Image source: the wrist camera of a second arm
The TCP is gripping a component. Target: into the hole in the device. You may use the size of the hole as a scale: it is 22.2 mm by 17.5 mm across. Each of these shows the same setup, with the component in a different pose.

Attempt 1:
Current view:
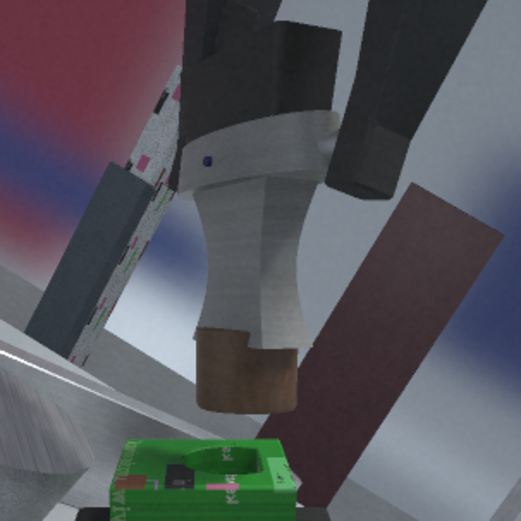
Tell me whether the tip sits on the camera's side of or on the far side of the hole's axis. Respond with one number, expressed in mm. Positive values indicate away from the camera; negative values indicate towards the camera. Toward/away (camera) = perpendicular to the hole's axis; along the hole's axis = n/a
-7
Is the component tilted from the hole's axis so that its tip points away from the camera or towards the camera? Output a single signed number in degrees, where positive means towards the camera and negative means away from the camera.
+4
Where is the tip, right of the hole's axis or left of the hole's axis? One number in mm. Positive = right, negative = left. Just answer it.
+3
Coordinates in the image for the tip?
[247, 406]

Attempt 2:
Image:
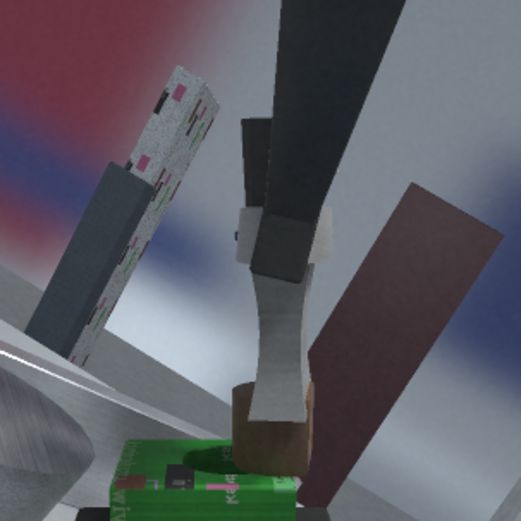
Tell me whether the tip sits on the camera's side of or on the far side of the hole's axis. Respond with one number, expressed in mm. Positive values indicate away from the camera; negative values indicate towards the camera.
-3
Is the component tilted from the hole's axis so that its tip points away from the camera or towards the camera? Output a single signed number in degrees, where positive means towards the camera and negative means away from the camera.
-1
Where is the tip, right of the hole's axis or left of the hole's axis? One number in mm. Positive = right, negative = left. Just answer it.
+11
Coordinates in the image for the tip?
[281, 462]
